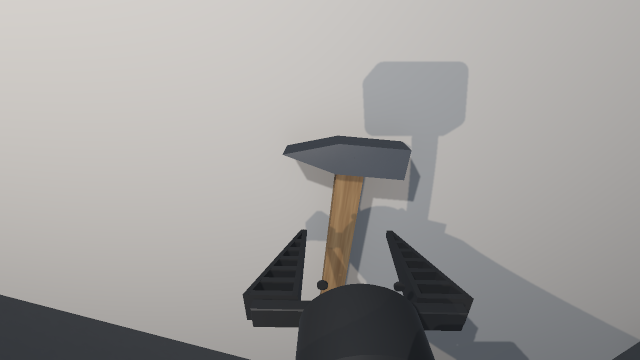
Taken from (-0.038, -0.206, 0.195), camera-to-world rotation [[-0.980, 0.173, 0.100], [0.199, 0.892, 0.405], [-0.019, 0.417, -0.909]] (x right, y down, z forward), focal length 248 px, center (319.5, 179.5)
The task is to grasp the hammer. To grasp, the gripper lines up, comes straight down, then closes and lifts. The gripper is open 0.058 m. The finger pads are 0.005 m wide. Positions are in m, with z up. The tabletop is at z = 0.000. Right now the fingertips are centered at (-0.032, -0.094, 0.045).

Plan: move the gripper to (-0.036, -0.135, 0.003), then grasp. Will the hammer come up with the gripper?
No
